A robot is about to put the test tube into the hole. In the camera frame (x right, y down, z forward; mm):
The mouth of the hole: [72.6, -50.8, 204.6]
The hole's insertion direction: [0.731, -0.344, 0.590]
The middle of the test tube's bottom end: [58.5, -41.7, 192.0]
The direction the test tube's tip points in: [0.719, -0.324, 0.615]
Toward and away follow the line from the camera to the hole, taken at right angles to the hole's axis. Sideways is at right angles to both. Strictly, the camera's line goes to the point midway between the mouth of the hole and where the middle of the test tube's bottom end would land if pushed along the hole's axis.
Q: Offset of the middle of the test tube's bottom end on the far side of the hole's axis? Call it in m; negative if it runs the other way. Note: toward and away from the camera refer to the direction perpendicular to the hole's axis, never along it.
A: -0.0006
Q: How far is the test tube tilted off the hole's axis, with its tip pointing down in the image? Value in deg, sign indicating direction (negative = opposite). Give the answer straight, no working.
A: 0.9
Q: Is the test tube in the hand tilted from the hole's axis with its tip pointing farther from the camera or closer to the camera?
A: farther
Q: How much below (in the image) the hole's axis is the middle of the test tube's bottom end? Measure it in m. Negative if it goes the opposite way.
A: 0.0022
